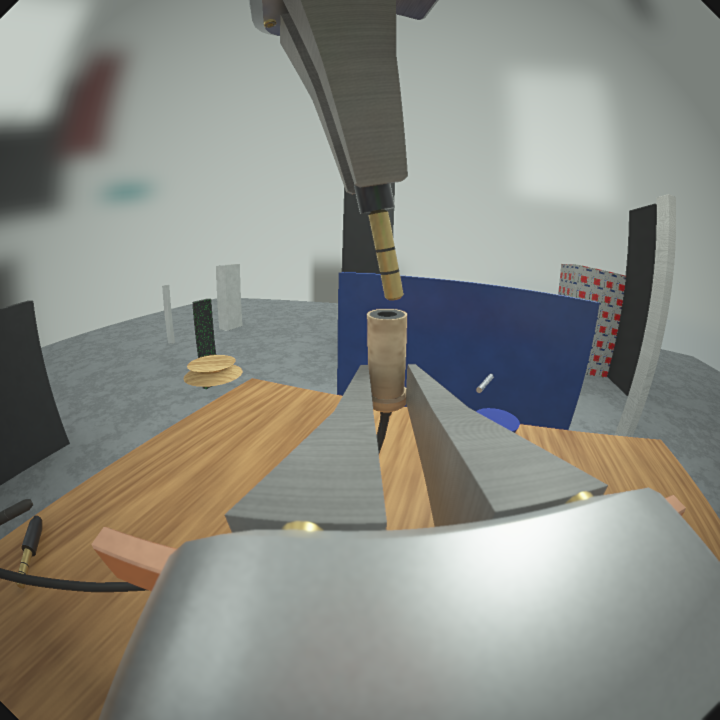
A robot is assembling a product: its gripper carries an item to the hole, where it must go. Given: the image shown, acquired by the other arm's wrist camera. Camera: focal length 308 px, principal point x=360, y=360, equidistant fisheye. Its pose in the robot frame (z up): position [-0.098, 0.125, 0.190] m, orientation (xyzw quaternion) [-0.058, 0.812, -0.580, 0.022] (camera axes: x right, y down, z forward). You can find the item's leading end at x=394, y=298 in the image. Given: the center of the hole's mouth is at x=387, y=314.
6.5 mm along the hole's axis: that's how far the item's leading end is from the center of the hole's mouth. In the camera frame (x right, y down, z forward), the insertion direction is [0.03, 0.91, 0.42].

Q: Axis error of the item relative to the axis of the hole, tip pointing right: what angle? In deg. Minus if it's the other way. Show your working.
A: Tip at x=394, y=298
30 mm back along its center line: x=377, y=210
If it were straight, that would be at x=394, y=209
The difference has a component of 16.7 px left
At about 3.14 px/mm, that's 16.7 / 3.14 = 5.3 mm
Its tail end leans asin(5.3 / 30) = 10° that way, so its tip points right
Final answer: 10
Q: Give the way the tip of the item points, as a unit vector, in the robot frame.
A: [-0.22, -0.12, -0.97]
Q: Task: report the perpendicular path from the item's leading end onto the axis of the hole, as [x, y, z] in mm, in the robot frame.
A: [2.7, -3.4, 0.2]
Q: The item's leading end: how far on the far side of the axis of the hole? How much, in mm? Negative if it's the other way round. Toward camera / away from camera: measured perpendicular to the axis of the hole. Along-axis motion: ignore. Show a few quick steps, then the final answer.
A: Tip at x=394, y=298, hole at x=387, y=314
Gap along the axis ≈ 6.5 mm
Pushed straight in, it lands at x=394, y=317
Its miss has a component of 2.8 px closer to the camera
Scale that way ≈ 0.82 px/mm
Offset = 2.8 / 0.82 = 3.4 mm
Final answer: -3.4
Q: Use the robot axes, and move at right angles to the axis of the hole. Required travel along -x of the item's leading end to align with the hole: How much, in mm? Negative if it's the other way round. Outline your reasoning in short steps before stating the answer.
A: Move right ≈ -2.6 mm, along [-1.00, -0.02, 0.05]
Move farther from the camera ≈ 3.4 mm, along [0.03, -0.99, 0.11]
x: -2.6 × -1.0 + 3.4 × 0.03 = 2.7 mm
Final answer: -2.7
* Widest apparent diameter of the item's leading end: 13 px
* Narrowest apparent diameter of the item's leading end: 3 px
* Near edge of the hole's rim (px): x=386, y=317
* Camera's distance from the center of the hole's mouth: 11.0 cm
